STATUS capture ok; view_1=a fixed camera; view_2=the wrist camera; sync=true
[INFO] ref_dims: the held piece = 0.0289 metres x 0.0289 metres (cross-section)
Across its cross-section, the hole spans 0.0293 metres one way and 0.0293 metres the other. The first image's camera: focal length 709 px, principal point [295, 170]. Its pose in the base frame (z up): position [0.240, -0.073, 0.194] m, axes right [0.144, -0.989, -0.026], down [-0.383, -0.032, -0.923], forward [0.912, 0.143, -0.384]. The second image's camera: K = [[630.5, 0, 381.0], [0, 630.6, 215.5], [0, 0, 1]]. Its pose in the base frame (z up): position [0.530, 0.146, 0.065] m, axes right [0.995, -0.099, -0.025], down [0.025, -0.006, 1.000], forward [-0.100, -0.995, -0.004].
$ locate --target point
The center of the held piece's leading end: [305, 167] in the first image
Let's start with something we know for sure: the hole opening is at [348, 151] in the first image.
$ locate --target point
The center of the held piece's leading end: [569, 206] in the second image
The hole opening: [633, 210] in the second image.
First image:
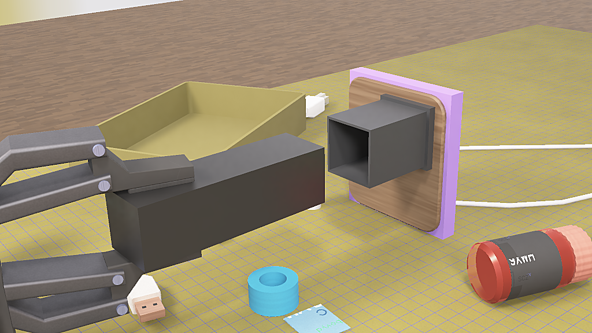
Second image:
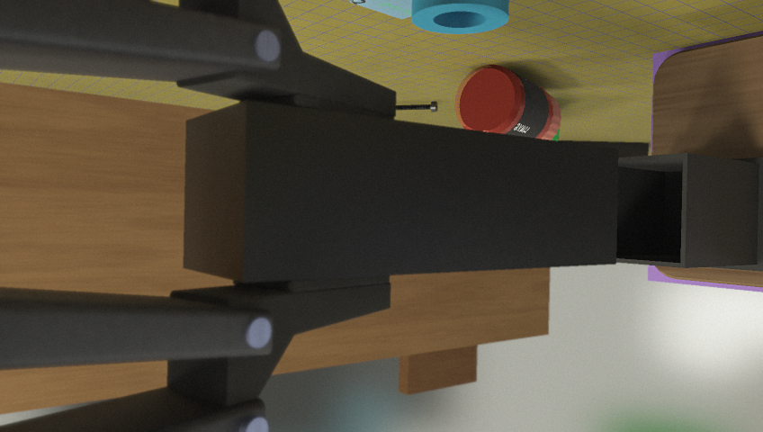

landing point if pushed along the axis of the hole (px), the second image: [633, 209]
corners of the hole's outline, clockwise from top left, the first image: [328, 118], [368, 132], [367, 185], [329, 169]
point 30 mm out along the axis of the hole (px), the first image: [304, 166]

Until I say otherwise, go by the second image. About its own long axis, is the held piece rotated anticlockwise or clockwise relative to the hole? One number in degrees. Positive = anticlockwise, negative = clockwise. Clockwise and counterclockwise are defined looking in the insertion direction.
0
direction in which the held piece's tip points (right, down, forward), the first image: [0.76, -0.26, 0.59]
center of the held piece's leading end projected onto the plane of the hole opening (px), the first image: [348, 152]

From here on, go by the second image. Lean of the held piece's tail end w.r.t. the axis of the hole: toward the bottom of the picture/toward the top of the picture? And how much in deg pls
0°
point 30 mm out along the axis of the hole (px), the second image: [569, 207]
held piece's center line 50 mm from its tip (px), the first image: [222, 195]
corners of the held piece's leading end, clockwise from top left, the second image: [529, 156], [618, 148], [616, 264], [527, 256]
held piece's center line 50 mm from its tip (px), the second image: [426, 201]

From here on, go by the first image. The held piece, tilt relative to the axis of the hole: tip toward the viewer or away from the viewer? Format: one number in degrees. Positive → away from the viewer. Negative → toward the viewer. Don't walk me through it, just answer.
0

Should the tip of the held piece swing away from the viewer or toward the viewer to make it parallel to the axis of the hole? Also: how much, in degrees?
0°
